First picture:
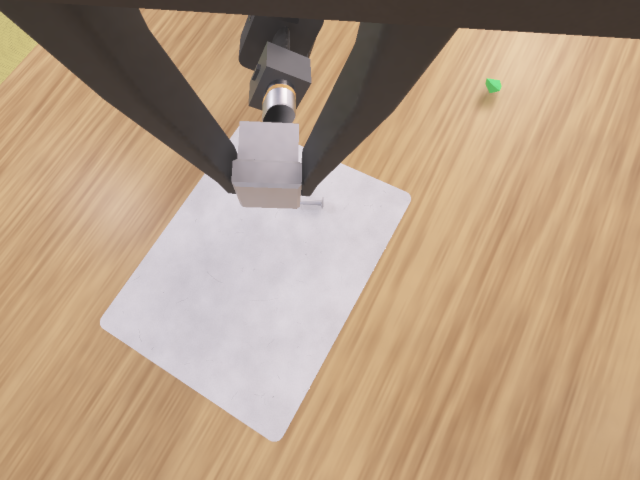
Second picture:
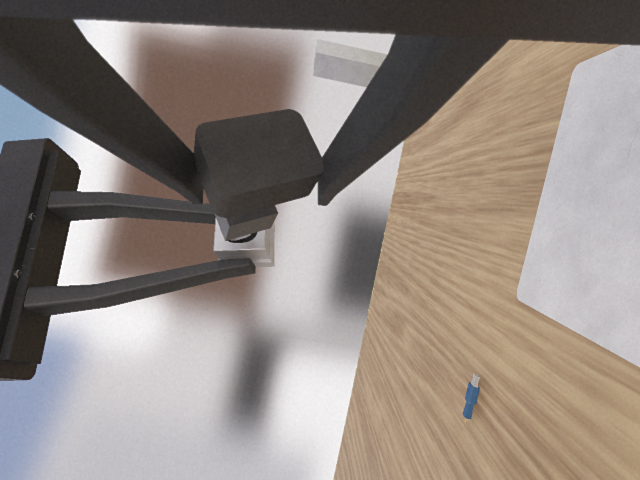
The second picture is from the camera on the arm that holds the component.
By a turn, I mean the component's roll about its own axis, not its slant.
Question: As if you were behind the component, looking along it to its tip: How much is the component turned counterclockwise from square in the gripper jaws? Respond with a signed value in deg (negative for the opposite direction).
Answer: 23
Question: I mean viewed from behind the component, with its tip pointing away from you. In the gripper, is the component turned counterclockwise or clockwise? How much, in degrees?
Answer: 23° counterclockwise
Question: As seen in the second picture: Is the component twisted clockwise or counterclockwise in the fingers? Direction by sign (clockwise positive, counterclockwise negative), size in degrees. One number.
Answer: -23
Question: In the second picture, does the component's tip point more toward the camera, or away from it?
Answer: away
